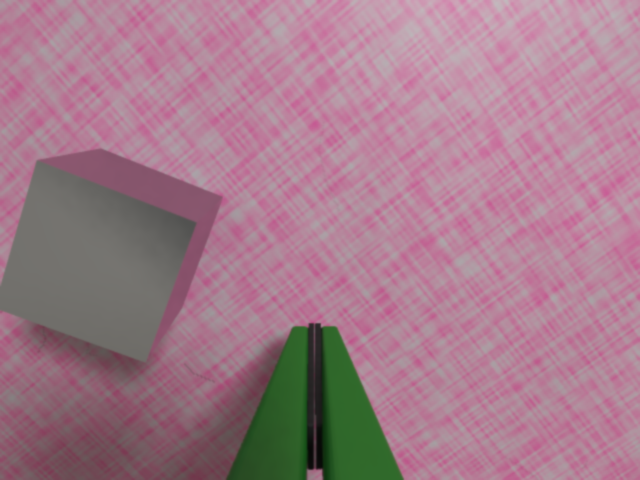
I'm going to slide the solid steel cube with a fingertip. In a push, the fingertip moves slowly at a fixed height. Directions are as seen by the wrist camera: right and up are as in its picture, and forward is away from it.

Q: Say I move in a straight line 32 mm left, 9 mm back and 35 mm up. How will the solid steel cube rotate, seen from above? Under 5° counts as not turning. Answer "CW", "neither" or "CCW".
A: CCW

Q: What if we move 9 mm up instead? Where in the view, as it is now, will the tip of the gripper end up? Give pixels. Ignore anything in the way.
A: (314, 307)

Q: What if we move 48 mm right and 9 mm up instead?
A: (505, 308)
